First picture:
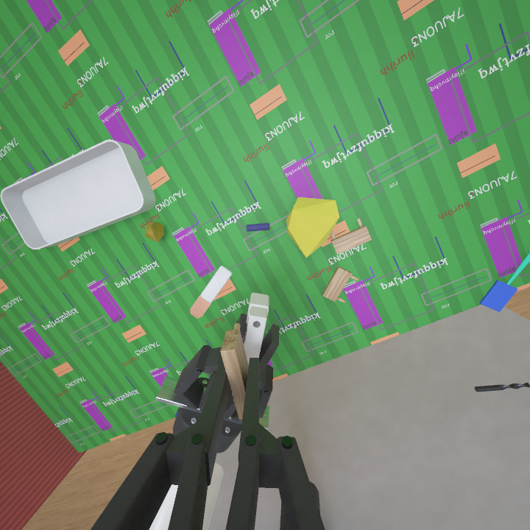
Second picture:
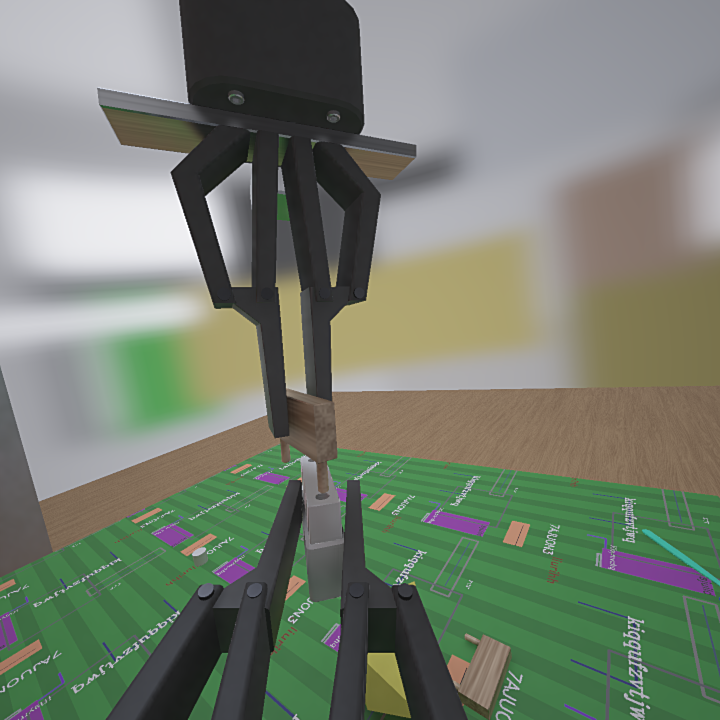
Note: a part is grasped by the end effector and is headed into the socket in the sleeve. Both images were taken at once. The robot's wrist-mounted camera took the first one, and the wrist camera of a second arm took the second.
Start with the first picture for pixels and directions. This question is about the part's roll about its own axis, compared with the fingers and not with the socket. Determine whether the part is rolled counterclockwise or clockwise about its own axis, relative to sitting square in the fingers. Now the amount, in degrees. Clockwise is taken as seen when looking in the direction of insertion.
Counterclockwise, 11 degrees
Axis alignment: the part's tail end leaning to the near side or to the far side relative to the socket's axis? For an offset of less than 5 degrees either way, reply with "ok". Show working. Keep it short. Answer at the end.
Leading end at (243, 349)
30 mm back along its center line: (238, 379)
If it were straight, that would be at (238, 379)
The difference has a component of 0.0 px to the near side
At about 1.33 px/mm, that's 0.0 / 1.33 = 0.0 mm
Its tail end leans asin(0.0 / 30) = 0° that way
So: ok
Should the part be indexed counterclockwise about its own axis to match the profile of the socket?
No
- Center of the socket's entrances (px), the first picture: (252, 348)
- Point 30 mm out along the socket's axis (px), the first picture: (248, 378)
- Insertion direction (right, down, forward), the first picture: [0.02, -0.30, 0.95]
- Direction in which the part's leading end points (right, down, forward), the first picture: [0.02, -0.30, 0.95]
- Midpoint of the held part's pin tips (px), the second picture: (302, 474)
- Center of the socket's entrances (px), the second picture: (317, 475)
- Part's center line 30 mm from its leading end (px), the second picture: (298, 408)
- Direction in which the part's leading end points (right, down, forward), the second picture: [0.06, 1.00, 0.08]
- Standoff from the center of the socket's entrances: 1.6 mm
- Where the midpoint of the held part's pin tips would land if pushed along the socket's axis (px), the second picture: (303, 478)
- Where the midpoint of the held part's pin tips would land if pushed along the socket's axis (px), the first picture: (243, 347)
